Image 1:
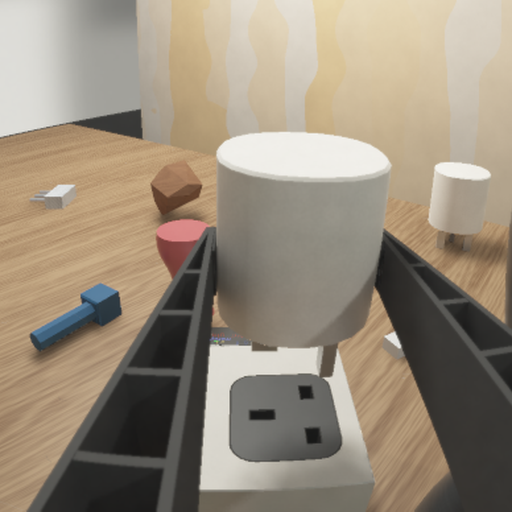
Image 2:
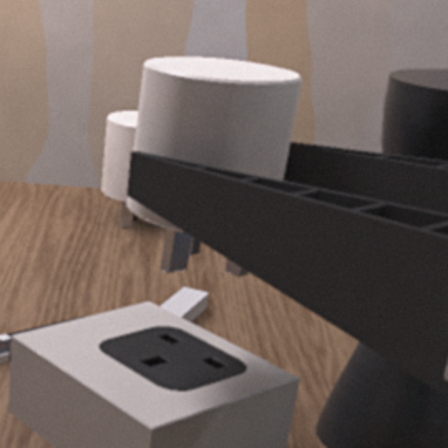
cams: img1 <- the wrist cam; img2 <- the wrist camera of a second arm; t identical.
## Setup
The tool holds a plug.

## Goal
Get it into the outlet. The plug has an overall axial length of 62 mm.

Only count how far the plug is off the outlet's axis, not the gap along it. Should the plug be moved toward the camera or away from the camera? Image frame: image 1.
away from the camera
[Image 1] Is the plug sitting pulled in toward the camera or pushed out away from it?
Pulled in toward the camera, 3 mm.
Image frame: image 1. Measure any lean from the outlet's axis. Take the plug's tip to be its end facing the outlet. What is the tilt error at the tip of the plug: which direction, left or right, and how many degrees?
Left, 2°
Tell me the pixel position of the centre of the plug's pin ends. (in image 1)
(288, 348)
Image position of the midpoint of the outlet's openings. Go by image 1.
(283, 414)
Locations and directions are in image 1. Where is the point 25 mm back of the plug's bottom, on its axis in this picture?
(294, 280)
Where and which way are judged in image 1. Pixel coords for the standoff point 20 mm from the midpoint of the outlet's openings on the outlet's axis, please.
(285, 373)
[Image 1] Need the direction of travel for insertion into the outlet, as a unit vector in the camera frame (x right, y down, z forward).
[0.01, 0.95, 0.32]
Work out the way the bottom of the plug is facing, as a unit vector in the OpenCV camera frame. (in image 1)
[-0.02, 0.94, 0.33]
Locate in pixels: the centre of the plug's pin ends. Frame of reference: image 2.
(190, 267)
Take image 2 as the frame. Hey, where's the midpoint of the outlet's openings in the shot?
(171, 356)
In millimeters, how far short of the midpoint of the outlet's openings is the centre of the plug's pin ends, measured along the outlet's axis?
34 mm
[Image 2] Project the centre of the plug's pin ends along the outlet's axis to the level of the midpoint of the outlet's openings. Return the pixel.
(178, 360)
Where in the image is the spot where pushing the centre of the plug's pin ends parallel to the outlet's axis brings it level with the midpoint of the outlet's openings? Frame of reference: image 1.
(283, 420)
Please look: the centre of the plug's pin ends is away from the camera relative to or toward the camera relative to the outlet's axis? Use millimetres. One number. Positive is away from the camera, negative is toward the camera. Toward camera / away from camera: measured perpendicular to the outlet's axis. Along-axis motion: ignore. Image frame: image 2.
-2
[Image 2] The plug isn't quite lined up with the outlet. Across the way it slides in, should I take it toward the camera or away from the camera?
away
